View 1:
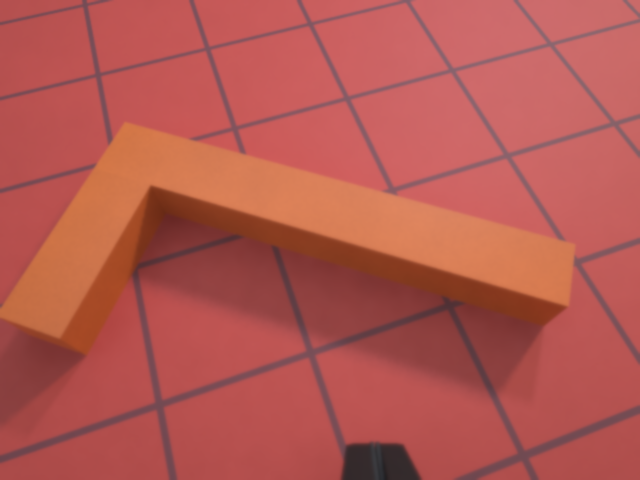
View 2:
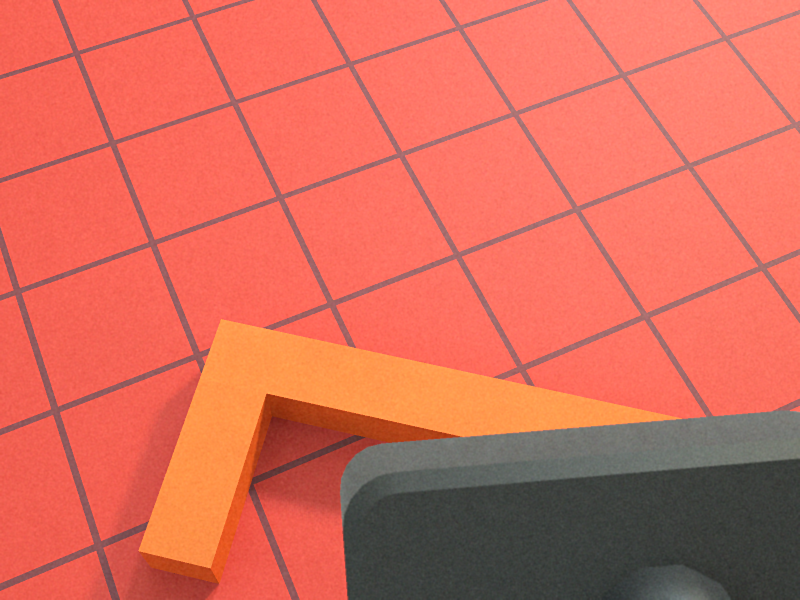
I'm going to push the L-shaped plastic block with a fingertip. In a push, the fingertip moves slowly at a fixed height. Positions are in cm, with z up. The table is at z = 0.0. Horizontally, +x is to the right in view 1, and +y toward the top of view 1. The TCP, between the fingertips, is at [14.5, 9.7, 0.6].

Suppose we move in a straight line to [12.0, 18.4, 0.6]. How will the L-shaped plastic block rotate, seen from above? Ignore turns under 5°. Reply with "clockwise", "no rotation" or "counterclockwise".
counterclockwise
